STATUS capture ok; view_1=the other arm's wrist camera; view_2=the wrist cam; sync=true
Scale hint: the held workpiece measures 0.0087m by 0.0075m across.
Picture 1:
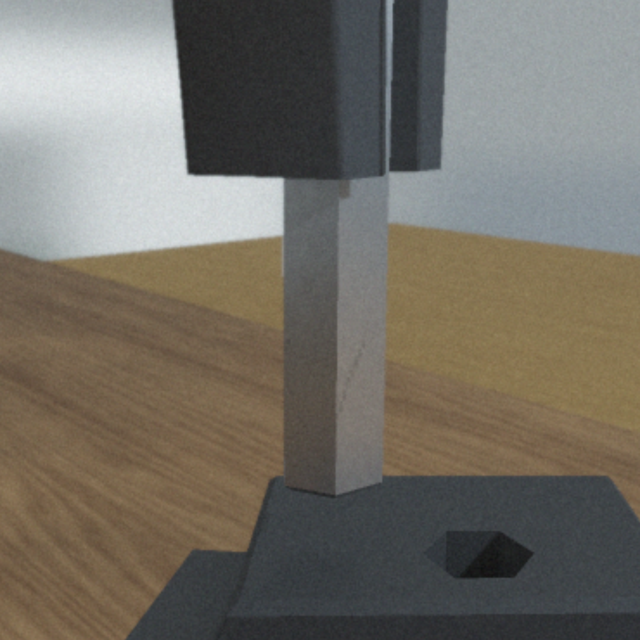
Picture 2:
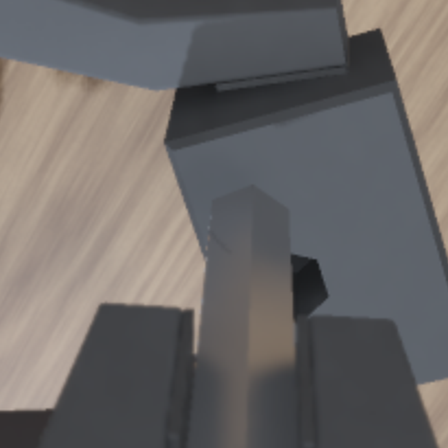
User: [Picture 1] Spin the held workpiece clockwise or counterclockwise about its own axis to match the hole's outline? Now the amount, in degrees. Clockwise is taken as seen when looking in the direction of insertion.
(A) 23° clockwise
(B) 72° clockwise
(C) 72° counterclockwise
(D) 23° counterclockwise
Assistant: D

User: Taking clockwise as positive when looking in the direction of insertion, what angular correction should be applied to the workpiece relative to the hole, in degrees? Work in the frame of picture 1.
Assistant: -23°

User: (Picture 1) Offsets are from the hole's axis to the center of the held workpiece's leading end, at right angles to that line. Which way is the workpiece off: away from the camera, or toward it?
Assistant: toward

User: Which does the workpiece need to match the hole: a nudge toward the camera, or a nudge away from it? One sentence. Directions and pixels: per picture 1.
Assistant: It needs a nudge away from the camera.
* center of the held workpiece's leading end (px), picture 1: (331, 478)
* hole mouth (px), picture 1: (478, 553)
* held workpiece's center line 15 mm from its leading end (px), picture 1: (333, 292)
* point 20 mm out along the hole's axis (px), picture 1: (486, 314)
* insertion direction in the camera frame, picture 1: [-0.02, 0.98, 0.20]
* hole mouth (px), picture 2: (286, 287)
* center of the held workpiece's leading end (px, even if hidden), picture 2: (248, 221)
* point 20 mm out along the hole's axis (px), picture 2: (290, 409)
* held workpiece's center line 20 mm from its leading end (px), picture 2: (243, 345)
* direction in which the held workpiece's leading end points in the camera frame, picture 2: [0.06, -0.28, 0.96]
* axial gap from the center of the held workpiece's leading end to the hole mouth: 6.7 mm
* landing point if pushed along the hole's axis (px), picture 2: (249, 190)
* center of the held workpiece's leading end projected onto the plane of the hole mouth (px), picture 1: (332, 557)
